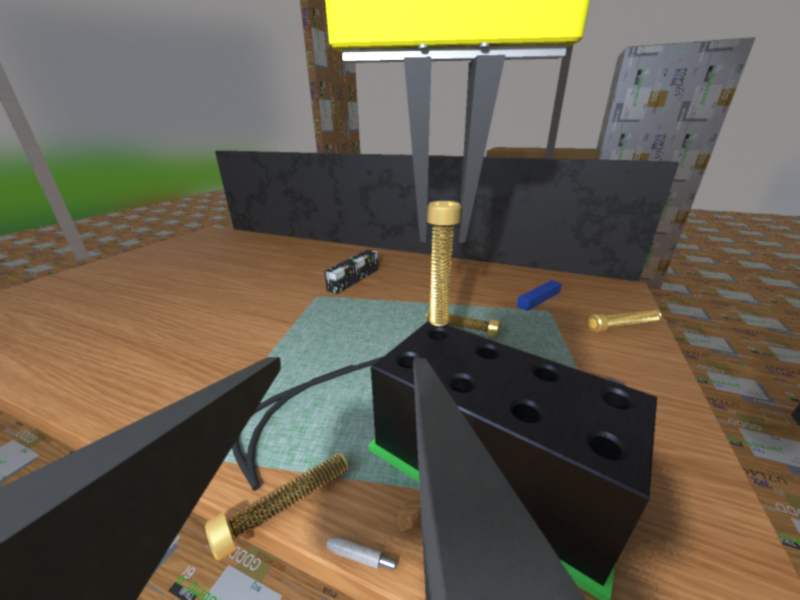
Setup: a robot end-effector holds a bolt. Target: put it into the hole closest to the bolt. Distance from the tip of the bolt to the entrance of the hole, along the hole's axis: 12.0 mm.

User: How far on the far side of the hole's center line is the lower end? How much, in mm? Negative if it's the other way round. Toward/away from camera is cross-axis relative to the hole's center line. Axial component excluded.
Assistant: 0

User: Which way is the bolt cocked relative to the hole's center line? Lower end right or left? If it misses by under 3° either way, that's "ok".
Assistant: ok

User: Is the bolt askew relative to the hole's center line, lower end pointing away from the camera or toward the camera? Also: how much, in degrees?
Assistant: 0.0°

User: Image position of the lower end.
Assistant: x=438, y=321

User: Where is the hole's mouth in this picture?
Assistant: x=438, y=333

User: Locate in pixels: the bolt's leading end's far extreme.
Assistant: x=438, y=317

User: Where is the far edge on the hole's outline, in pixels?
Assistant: x=438, y=328

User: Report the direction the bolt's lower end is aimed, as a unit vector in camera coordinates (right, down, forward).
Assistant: [0.01, 0.89, 0.46]

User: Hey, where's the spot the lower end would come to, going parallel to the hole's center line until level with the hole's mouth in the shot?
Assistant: x=438, y=333

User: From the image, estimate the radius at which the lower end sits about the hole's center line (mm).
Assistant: 0
